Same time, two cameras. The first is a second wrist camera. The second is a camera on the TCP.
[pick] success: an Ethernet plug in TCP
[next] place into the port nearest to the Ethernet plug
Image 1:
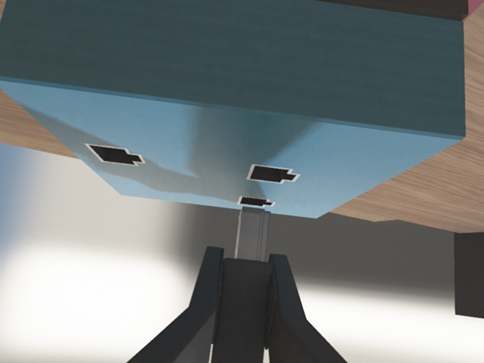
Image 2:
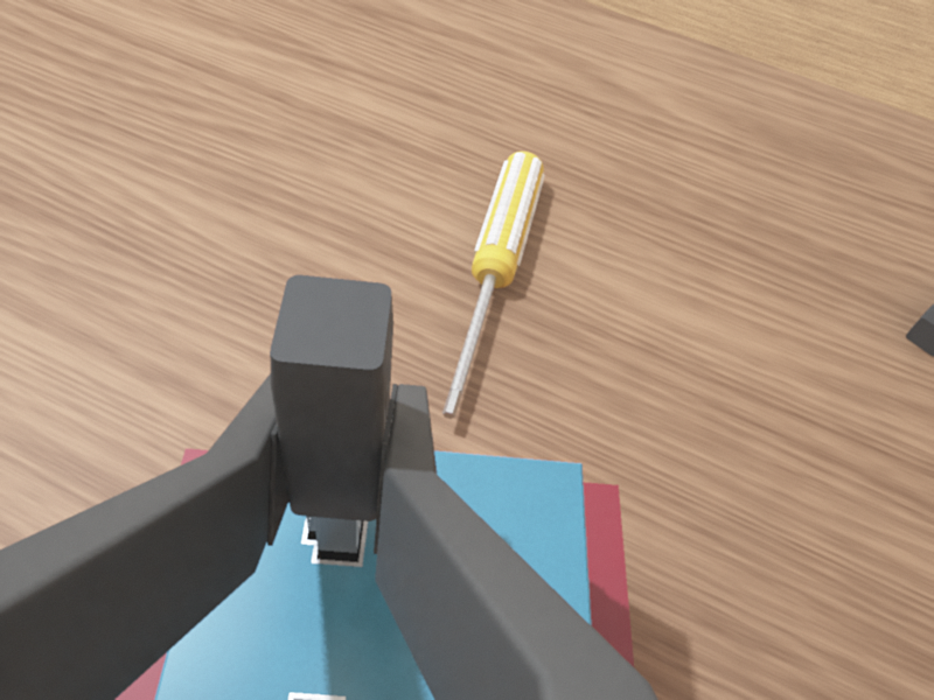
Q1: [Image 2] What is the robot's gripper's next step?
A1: It's lined up and straight, so push it straight in.
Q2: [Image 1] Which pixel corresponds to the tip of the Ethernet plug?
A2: [251, 210]
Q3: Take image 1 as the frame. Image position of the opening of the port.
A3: [252, 201]
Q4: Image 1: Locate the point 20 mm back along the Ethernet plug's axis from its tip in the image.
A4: [244, 278]
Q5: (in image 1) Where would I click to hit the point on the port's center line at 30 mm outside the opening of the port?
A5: [242, 304]
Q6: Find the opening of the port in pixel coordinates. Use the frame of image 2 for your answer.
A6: [342, 527]
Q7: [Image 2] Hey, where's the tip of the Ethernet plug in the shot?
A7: [342, 520]
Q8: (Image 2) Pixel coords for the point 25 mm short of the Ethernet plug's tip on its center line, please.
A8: [338, 446]
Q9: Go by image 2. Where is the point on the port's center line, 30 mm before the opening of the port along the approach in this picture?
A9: [337, 440]
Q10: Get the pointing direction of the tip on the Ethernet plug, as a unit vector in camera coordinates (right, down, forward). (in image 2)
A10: [-0.11, 0.61, 0.79]
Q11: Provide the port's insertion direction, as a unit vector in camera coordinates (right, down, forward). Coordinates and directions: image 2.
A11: [-0.10, 0.60, 0.79]
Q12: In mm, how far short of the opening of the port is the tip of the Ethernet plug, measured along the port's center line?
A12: 2.6 mm
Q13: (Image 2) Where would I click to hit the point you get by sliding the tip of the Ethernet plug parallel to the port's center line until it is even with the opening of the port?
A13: [342, 526]
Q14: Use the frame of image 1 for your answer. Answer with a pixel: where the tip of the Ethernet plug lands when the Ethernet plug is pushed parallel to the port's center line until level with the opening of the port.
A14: [252, 201]
